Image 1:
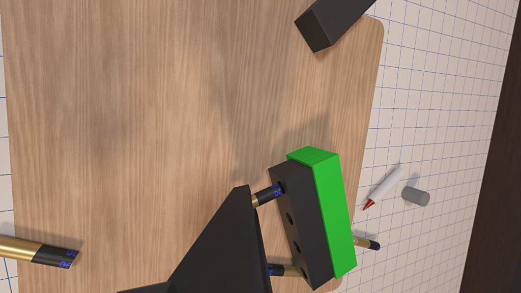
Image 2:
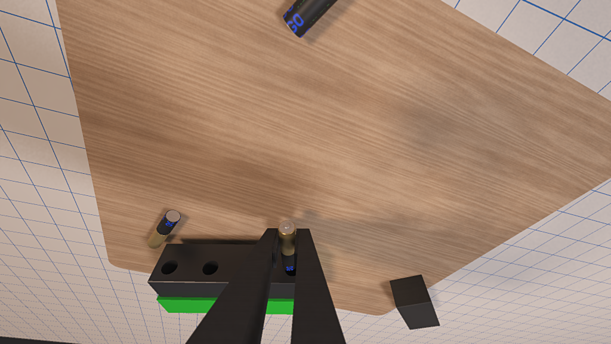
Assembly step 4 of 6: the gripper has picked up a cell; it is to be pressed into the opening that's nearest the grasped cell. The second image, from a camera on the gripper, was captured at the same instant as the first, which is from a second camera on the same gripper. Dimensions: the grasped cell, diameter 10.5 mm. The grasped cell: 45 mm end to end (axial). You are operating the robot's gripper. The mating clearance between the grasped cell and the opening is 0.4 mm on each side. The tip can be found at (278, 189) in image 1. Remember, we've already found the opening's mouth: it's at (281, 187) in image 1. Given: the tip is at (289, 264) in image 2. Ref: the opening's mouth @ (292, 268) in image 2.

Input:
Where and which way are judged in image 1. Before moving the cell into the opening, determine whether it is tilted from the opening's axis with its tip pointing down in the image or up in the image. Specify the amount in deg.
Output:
0.0°

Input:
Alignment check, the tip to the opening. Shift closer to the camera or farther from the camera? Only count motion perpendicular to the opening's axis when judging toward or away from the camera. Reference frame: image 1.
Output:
Closer
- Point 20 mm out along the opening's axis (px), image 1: (258, 197)
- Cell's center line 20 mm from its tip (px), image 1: (256, 199)
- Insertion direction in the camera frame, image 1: [0.89, -0.34, 0.31]
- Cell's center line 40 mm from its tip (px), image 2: (287, 230)
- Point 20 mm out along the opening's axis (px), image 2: (291, 253)
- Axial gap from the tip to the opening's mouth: 2 mm
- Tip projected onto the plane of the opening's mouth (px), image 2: (289, 265)
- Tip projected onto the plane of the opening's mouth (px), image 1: (280, 188)
